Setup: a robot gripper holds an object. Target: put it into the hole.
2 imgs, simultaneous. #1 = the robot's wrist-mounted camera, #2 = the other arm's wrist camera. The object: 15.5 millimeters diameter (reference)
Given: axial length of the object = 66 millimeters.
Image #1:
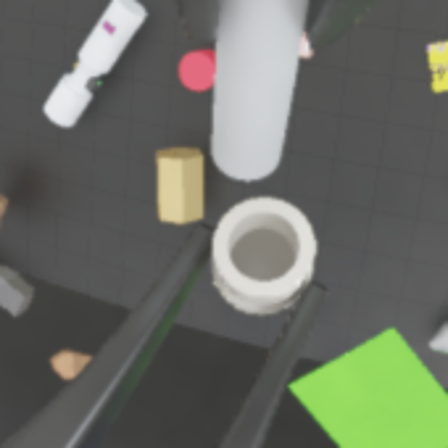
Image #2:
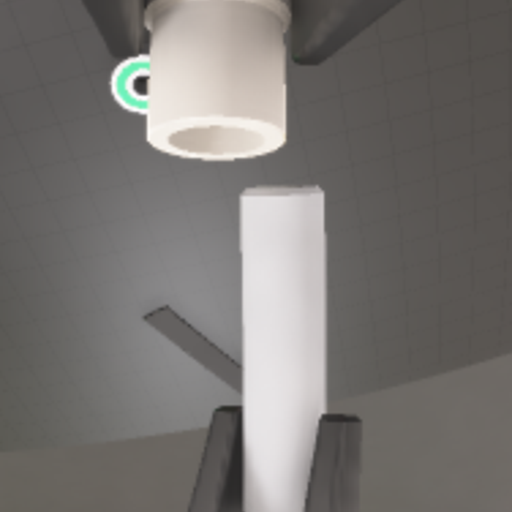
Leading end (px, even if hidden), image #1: [246, 153]
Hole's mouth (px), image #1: [264, 246]
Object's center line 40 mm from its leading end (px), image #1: [259, 35]
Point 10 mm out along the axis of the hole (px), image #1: [265, 238]
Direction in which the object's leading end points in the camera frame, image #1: [-0.02, 0.65, 0.76]
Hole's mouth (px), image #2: [216, 141]
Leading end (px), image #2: [281, 187]
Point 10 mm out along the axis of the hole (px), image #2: [215, 201]
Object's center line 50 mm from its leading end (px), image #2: [284, 442]
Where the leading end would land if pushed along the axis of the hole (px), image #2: [281, 168]
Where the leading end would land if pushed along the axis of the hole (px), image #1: [246, 158]

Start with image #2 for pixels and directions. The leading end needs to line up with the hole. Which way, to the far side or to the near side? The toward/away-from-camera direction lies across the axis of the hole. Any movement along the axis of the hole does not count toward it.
Near side

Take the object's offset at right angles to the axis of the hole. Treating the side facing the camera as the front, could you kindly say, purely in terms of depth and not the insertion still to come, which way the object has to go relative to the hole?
Toward the front

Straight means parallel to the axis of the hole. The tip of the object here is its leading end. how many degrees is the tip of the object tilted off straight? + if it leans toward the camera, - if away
+15°

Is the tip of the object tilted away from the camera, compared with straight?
No

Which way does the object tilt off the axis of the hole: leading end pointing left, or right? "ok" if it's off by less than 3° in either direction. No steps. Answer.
ok

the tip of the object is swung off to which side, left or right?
left

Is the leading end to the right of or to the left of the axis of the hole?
Right

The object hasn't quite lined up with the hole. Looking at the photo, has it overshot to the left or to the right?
It has overshot to the right.

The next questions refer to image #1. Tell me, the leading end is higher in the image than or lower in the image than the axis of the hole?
Higher

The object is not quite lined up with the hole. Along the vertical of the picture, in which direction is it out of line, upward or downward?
Upward
